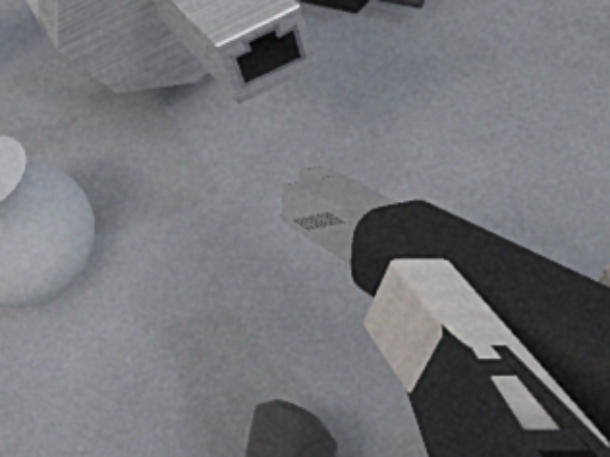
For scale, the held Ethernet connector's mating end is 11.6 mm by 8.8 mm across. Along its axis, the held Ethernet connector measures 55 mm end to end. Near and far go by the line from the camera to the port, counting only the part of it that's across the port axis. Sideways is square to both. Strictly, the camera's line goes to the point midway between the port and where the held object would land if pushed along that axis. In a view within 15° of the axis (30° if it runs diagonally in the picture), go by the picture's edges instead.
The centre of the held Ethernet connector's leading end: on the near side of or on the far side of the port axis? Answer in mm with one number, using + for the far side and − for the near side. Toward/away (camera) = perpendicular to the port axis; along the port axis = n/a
3.9
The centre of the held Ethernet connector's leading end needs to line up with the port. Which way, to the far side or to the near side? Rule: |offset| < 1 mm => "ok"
near side
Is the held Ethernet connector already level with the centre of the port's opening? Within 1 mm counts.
no
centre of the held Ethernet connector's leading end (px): (308, 196)
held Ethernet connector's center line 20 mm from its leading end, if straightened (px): (397, 297)
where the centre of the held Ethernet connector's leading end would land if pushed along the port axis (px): (229, 106)
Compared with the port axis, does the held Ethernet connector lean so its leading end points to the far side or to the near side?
far side
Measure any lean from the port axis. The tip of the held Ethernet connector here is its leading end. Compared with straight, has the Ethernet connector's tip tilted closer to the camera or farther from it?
Farther from the camera.
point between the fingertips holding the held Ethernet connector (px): (509, 291)
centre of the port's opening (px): (268, 57)
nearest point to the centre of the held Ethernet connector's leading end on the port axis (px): (360, 140)
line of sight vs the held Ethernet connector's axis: 51°
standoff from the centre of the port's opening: 26.4 mm
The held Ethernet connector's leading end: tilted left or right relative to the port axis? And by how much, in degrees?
18° left
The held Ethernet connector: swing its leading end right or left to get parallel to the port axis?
right
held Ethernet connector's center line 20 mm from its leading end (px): (423, 261)
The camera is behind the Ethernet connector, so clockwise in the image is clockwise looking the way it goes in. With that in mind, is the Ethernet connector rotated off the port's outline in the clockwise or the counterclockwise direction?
It's rotated off in the clockwise direction.
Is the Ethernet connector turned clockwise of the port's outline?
Yes.
